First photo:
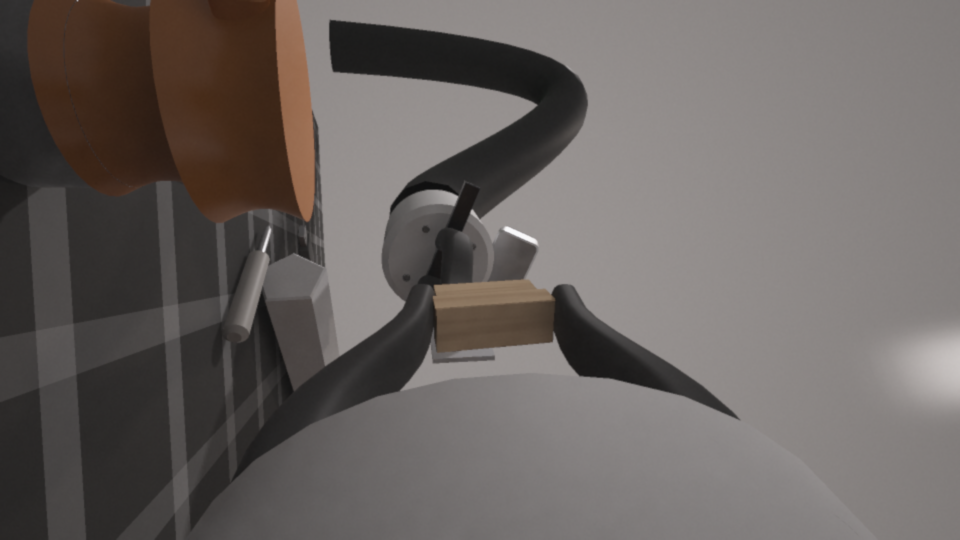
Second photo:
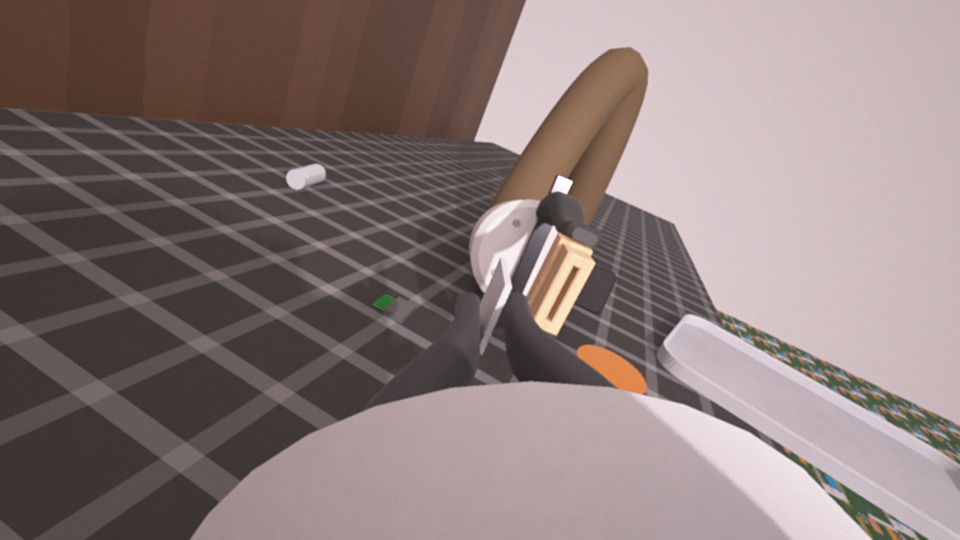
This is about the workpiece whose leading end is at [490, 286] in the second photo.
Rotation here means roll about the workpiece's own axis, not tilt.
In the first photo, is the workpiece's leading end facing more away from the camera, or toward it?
Toward
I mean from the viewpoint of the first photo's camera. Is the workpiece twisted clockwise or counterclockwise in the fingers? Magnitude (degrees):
21° counterclockwise
